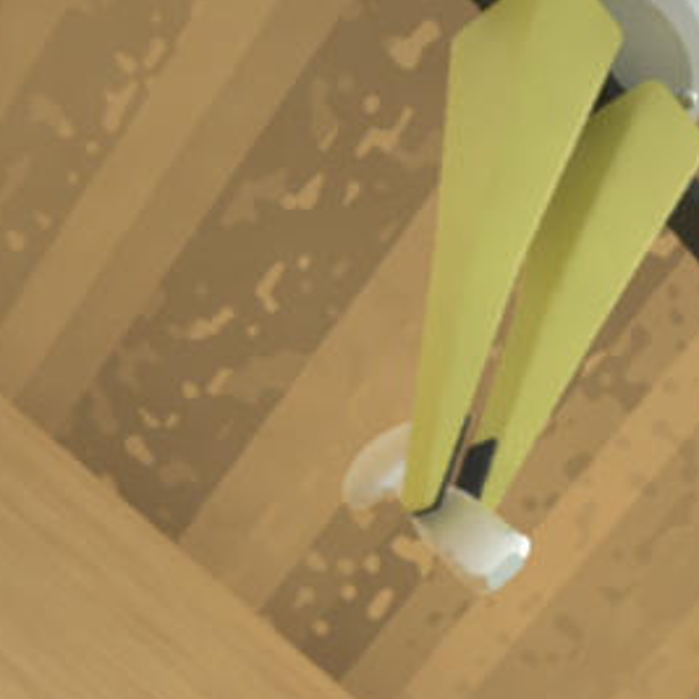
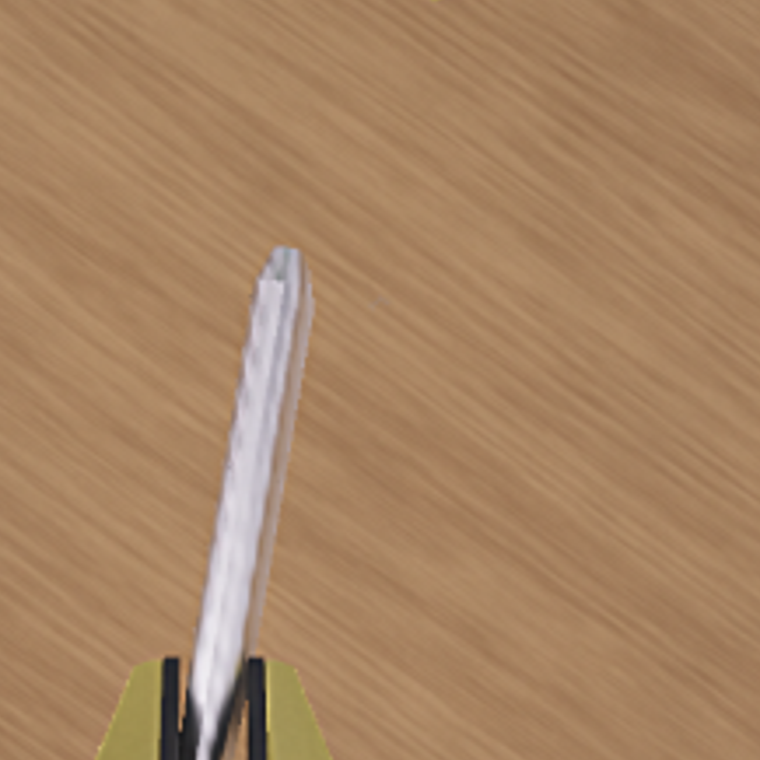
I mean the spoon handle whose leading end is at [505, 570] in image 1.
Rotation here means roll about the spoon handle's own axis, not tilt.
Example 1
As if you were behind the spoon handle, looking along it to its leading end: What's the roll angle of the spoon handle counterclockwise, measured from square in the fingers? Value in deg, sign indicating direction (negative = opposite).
10
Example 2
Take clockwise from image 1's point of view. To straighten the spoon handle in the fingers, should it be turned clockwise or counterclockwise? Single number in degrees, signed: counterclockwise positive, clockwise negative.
10
